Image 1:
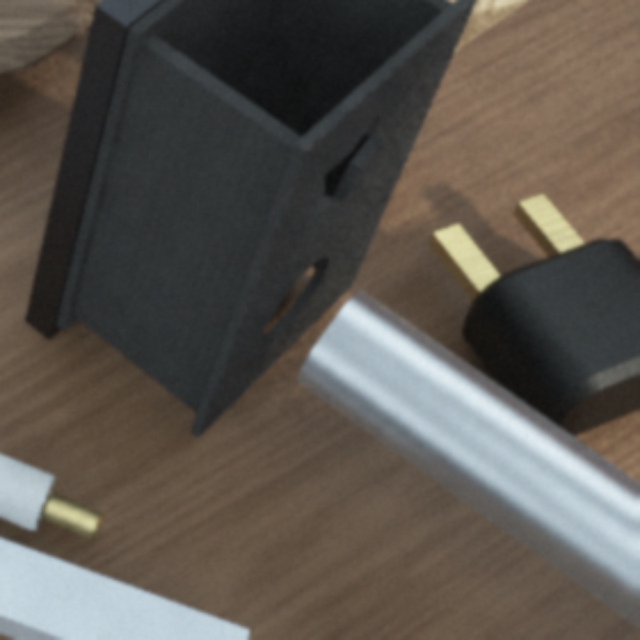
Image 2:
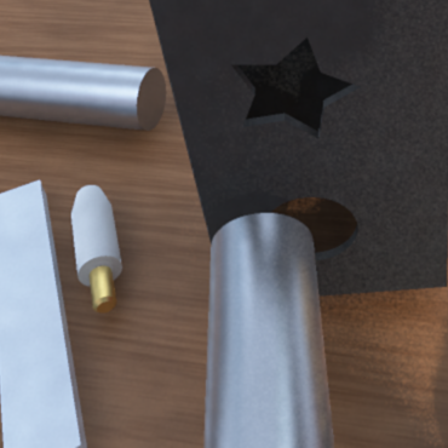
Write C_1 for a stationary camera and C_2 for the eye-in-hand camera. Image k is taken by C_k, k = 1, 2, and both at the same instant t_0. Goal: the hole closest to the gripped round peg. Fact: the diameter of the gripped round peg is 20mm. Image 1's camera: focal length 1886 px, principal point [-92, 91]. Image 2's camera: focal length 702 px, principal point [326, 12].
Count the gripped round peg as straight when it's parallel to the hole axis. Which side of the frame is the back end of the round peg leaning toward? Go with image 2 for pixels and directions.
Right

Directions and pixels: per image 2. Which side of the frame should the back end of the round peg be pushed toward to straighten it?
Left

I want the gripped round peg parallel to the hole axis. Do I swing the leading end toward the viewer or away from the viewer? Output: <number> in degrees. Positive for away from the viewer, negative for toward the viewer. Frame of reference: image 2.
+3

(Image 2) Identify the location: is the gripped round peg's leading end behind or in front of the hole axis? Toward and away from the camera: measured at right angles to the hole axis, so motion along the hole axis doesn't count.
In front

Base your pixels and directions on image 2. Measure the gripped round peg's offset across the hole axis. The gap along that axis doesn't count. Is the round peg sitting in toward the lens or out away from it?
in

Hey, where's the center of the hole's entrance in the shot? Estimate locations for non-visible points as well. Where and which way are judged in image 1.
[295, 301]

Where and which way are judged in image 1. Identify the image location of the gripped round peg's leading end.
[328, 335]

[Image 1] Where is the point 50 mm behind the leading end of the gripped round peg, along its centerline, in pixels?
[575, 510]

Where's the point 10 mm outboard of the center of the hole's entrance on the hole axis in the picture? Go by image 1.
[339, 333]

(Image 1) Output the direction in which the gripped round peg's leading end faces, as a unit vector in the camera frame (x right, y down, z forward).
[-0.77, -0.55, 0.33]

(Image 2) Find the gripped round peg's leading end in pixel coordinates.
[262, 246]

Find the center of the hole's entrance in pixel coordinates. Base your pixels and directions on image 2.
[310, 230]

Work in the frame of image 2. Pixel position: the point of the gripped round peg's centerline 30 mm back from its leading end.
[267, 403]

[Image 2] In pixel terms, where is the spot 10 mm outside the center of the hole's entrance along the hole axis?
[311, 269]

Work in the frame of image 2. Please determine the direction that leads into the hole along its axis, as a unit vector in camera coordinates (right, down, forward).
[-0.03, -0.54, 0.84]

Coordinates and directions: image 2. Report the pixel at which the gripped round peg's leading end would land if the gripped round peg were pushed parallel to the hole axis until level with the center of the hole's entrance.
[265, 203]

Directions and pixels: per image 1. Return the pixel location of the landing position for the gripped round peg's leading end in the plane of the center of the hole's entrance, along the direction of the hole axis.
[279, 298]
